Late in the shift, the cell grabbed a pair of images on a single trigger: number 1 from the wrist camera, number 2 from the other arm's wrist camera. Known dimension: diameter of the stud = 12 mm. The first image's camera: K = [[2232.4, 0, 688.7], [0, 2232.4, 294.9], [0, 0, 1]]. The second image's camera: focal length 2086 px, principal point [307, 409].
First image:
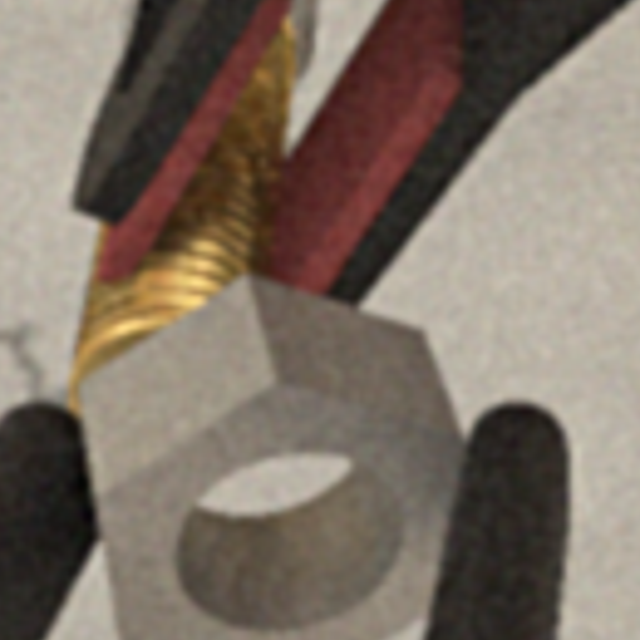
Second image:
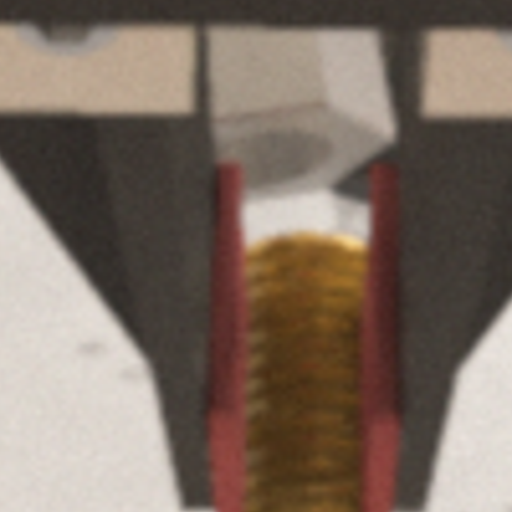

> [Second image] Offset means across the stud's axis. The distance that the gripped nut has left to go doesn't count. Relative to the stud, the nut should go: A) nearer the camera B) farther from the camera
B

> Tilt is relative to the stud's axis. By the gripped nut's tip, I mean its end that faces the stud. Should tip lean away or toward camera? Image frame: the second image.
toward

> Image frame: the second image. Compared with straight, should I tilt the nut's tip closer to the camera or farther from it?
Closer to the camera.

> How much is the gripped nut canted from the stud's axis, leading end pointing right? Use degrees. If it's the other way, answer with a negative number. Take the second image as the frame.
10

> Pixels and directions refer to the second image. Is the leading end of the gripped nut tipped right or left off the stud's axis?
right
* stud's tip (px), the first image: [167, 398]
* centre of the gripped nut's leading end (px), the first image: [261, 430]
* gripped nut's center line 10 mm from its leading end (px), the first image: [290, 543]
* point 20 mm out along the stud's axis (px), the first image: [134, 636]
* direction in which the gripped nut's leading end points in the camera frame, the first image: [-0.31, -0.56, 0.77]
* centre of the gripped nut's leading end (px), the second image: [256, 162]
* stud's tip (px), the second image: [307, 260]
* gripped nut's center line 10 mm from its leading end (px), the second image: [236, 44]
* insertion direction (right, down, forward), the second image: [-0.01, 0.94, -0.35]
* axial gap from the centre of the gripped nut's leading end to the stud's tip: 6 mm
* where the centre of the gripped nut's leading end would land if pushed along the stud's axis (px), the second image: [255, 233]
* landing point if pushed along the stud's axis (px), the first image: [266, 365]

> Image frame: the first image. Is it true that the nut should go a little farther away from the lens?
Yes

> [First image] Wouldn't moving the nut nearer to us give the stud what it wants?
No
